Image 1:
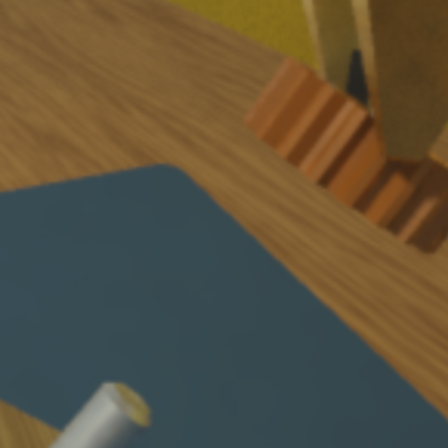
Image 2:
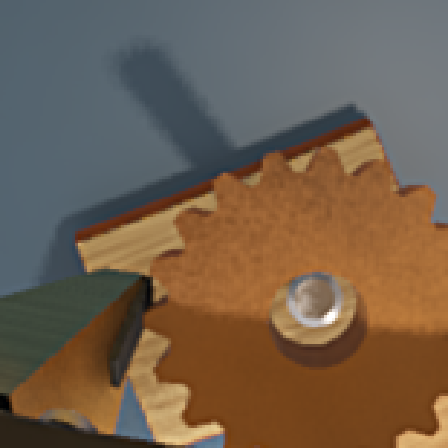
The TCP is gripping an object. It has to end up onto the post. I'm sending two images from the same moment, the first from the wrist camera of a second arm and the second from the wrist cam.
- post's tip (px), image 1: (132, 398)
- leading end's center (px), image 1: (336, 184)
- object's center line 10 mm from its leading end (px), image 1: (367, 144)
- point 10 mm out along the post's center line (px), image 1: (162, 362)
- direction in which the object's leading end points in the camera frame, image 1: [-0.55, 0.81, 0.21]
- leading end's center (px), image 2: (311, 302)
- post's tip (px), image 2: (314, 299)
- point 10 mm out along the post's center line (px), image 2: (314, 302)
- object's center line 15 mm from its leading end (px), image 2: (318, 320)
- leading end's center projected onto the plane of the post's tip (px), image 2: (314, 285)
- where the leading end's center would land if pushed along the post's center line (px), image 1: (144, 407)

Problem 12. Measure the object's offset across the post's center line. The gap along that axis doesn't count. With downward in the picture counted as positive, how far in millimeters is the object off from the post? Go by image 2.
-3 mm

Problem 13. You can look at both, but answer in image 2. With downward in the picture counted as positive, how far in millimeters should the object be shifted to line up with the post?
+3 mm

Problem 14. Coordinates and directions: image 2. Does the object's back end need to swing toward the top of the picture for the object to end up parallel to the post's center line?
yes

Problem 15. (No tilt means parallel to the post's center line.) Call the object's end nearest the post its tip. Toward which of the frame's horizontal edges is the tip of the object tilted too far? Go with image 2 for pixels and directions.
Toward the top edge

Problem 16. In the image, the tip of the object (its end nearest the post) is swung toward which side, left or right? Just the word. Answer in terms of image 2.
left

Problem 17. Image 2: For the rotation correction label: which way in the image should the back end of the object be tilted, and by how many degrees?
Left, 3.9°

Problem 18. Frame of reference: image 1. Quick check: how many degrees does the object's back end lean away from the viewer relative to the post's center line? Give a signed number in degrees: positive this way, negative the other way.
-5.2

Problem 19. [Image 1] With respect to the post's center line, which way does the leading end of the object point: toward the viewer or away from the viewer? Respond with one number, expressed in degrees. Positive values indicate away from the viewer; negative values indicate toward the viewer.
+5.2
